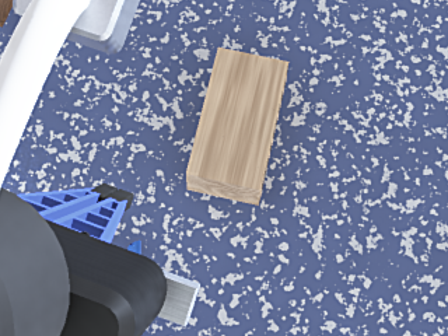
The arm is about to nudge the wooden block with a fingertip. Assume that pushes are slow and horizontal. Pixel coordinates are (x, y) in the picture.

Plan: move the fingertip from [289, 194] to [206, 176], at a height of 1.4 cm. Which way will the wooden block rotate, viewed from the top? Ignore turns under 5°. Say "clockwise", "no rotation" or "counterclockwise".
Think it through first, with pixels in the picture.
In the picture, it goes mostly left.
The center of mass is at [238, 125].
The push's line passes below the center of mass.
Pushing left, below the center of mass, turns it clockwise.
Answer: clockwise
